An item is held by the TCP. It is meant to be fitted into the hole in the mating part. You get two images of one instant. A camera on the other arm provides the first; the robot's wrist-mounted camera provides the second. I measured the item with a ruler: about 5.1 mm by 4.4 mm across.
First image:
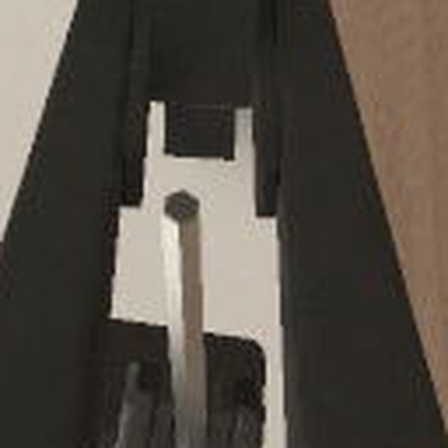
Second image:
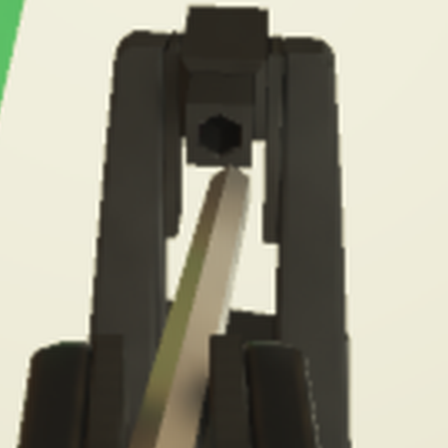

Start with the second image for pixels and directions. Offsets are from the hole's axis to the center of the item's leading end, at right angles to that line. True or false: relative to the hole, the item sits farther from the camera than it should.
False
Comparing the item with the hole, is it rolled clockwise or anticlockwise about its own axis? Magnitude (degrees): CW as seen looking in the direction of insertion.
4° anticlockwise
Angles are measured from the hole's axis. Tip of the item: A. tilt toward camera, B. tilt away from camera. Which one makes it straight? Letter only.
A
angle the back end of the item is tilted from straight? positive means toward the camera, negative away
+17°
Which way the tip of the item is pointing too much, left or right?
It points too much to the right.
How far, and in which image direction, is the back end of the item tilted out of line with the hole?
3° to the left
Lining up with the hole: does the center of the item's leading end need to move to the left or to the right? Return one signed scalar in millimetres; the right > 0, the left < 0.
-1.9
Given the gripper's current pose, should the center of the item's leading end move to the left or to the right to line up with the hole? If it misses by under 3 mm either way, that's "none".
none
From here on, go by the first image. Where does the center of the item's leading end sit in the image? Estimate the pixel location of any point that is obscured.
(180, 206)
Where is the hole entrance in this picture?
(199, 132)
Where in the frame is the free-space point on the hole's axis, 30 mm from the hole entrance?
(192, 332)
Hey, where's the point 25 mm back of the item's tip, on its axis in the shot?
(185, 313)
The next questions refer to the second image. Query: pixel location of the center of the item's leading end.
(231, 186)
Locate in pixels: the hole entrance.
(219, 136)
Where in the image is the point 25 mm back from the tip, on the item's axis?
(210, 270)
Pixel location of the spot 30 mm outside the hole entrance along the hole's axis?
(203, 302)
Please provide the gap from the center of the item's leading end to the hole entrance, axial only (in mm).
11.5
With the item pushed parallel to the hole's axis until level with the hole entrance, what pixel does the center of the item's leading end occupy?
(235, 130)
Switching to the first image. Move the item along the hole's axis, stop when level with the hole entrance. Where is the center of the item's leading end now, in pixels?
(183, 126)
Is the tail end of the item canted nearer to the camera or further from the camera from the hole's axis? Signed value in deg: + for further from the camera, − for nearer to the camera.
17
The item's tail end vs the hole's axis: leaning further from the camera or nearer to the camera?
further
